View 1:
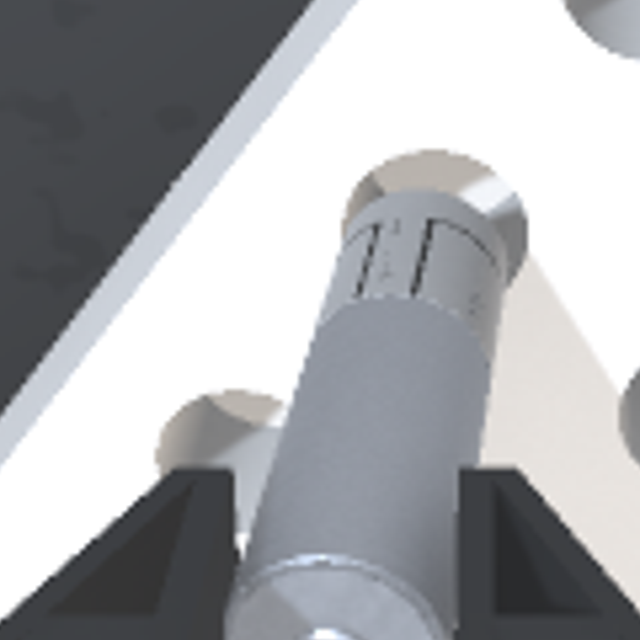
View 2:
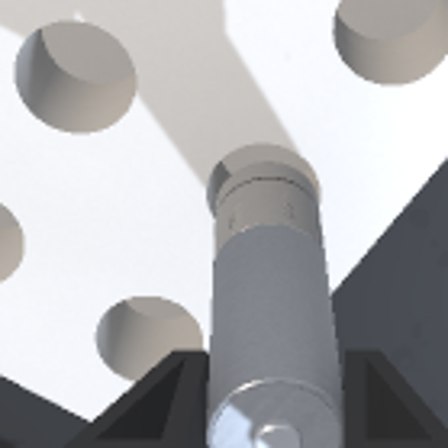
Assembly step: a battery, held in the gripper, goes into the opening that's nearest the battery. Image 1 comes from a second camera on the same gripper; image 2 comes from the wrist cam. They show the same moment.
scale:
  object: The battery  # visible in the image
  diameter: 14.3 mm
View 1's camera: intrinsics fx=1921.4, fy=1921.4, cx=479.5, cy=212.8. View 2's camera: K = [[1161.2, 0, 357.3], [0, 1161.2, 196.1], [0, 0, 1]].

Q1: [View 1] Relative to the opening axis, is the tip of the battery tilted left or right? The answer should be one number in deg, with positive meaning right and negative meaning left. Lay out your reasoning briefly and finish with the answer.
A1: Tip at (424, 261)
30 mm back along its center line: (376, 466)
If it were straight, that would be at (396, 466)
The difference has a component of 19.9 px left
At about 14.1 px/mm, that's 19.9 / 14.1 = 1.4 mm
Its rear end leans asin(1.4 / 30) = 3° that way, so its tip points right
Answer: 3
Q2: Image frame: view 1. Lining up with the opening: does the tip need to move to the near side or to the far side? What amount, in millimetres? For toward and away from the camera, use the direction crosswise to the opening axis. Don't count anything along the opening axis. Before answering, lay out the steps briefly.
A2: View 1: tip at (424, 261), opening at (435, 234)
View 2: tip at (267, 206), opening at (263, 195)
Let g be the gap along the axis, d the offset away from view 1's camera, and s the offset to the right in view 1
s ≈ -0.6 mm
In view 1 it looks 2.4 mm out along the axis: 0.48 g + 0.88 d = 2.4
In view 2 it looks 1.5 mm out along the axis: 0.46 g - 0.89 d - 0.03 s = 1.5
Solving: g = 4.1 mm, d = 0.5 mm
Answer: near side, 0.5 mm
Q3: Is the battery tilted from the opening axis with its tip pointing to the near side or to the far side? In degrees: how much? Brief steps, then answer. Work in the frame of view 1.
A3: If it were straight, the battery would be seen about 29° from end-on
It's seen about 30° from end-on
Its rear end leans 30 - 29 = 1° to the far side, so its tip points to the near side
Answer: near side, 1°
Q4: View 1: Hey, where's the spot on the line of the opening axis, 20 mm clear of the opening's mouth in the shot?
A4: (419, 356)
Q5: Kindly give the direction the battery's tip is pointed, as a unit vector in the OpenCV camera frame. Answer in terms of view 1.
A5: [0.09, -0.46, 0.88]
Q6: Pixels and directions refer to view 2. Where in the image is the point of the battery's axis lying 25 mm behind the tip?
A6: (271, 304)
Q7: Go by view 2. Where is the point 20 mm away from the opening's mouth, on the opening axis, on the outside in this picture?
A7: (258, 267)
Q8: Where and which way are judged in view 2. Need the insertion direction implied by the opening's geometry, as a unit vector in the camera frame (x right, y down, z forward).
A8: [-0.04, -0.46, 0.89]
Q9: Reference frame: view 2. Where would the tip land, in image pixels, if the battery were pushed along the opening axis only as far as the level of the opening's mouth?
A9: (268, 192)
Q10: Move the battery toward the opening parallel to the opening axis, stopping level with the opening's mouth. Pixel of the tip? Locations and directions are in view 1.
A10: (427, 238)
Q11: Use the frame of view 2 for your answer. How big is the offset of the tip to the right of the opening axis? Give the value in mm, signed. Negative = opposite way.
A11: 0.6
